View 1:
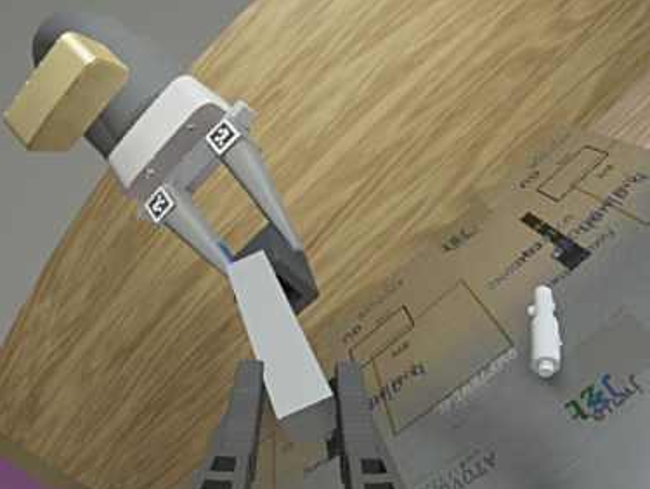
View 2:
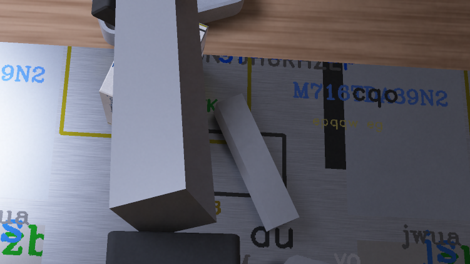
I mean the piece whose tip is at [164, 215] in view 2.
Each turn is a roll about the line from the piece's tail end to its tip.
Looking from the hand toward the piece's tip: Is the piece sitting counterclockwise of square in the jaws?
Yes
